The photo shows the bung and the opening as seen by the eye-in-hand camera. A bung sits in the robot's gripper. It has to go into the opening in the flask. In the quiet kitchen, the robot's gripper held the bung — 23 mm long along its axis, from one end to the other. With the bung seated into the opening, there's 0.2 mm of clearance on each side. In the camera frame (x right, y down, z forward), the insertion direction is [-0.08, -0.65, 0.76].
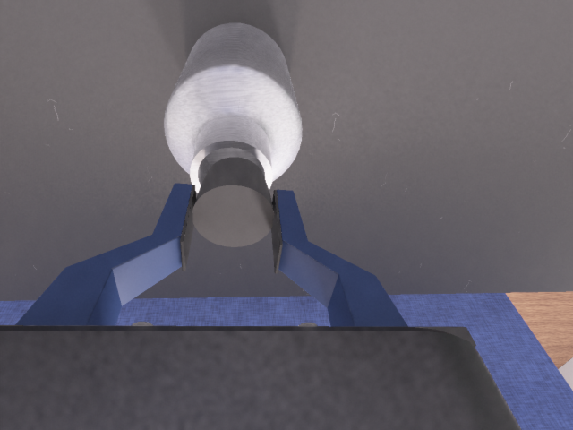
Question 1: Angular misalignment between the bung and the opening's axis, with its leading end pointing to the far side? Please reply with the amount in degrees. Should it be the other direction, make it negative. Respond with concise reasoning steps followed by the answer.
If it were straight, the bung would be seen about 35° from end-on
It's seen about 35° from end-on
Its rear end leans 35 - 35 = 0°
Answer: 0

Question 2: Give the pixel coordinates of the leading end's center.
x=235, y=182

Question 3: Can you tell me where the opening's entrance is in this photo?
x=231, y=177

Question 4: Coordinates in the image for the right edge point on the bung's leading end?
x=265, y=185

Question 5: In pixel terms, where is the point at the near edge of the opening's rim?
x=233, y=147

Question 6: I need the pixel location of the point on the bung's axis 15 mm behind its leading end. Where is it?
x=234, y=204

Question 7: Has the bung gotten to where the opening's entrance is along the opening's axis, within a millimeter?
No

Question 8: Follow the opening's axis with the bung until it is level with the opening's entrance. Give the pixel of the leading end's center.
x=236, y=176

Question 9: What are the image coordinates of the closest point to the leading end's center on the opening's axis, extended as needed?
x=231, y=183
